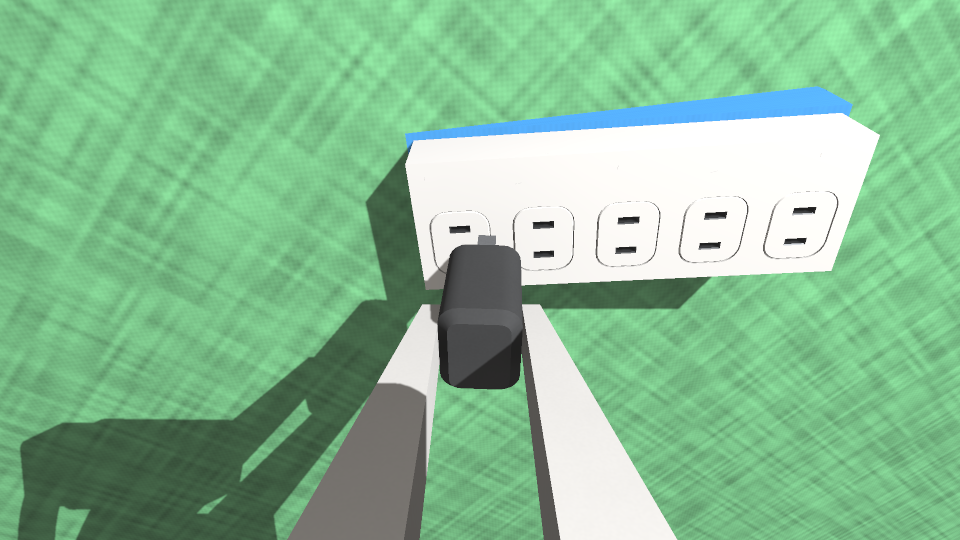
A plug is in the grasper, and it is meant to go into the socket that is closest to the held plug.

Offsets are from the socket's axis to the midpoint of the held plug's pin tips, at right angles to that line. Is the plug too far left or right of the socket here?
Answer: right
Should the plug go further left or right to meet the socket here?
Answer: left
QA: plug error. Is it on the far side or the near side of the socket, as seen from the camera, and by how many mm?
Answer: Near side, 1.3 mm
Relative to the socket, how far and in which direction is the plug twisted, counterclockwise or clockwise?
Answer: It's twisted 4° clockwise.
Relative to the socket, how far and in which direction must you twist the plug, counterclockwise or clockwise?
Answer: Twist it 4° counterclockwise.
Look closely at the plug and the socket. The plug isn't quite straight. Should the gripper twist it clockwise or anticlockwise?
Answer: anticlockwise
